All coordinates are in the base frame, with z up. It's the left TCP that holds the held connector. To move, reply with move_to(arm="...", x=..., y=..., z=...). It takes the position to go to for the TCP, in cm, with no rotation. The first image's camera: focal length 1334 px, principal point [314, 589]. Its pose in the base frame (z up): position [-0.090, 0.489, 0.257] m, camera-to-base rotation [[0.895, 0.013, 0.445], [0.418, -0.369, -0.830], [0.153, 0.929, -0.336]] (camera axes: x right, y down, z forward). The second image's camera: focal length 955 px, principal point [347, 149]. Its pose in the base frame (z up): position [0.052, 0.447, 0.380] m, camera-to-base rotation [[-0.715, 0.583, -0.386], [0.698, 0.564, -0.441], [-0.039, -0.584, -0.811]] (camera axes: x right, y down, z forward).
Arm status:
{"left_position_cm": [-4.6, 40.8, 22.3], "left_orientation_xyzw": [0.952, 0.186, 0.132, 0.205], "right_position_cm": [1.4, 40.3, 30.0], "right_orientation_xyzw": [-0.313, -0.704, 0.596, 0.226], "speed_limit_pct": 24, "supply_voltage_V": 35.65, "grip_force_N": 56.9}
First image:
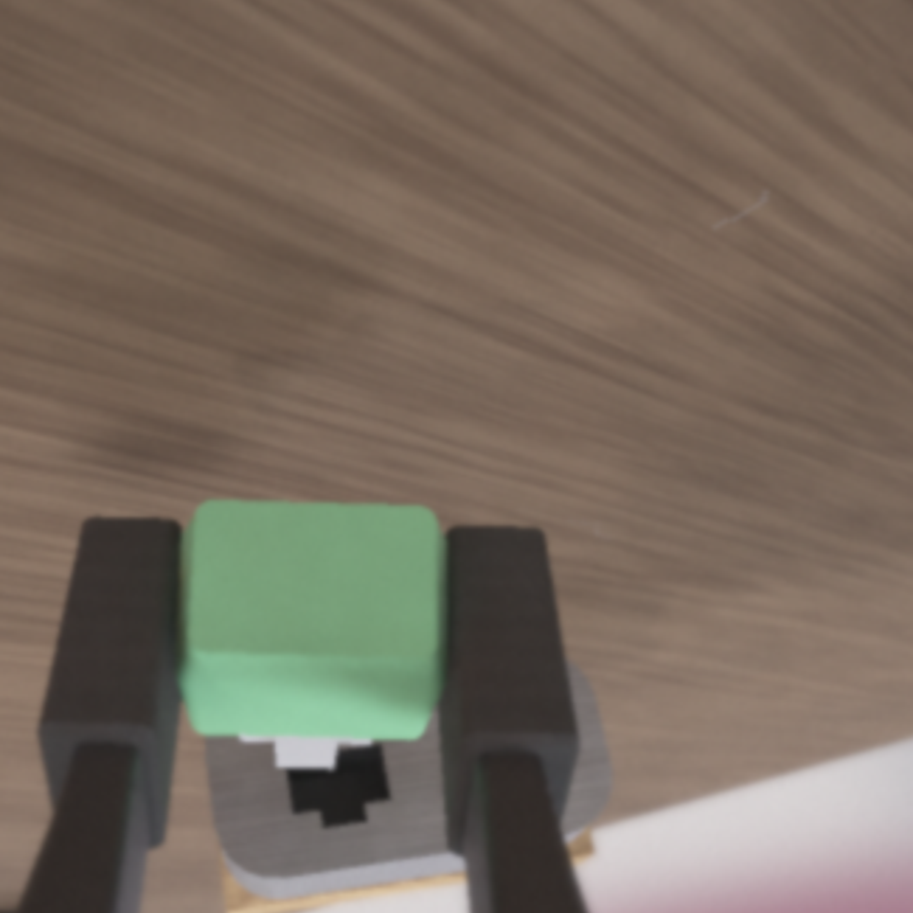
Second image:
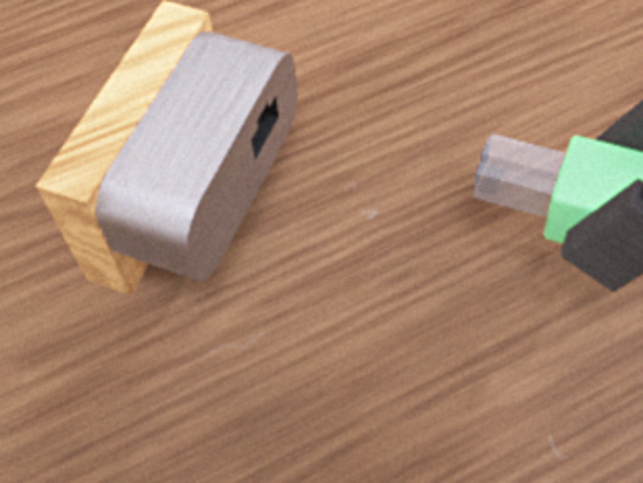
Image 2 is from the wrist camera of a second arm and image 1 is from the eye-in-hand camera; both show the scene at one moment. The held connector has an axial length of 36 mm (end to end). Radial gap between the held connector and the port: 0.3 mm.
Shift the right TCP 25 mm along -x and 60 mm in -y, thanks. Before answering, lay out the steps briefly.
Now at [1.4, 40.3, 30.0]
Move by [-2.5, -6.0, 0.0]
x: 1.4 - 2.5 = -1.1
y: 40.3 - 6.0 = 34.3
z: 30.0 + 0.0 = 30.0
Final answer: move_to(arm="right", x=-1.1, y=34.3, z=30.0)
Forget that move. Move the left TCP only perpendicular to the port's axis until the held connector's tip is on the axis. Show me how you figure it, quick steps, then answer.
Now at [-4.6, 40.8, 22.3]
Move by [0.4, 0.2, -0.2]
x: -4.6 + 0.4 = -4.2
y: 40.8 + 0.2 = 41.0
z: 22.3 - 0.2 = 22.1
Final answer: move_to(arm="left", x=-4.2, y=41.0, z=22.1)
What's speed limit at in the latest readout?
24%
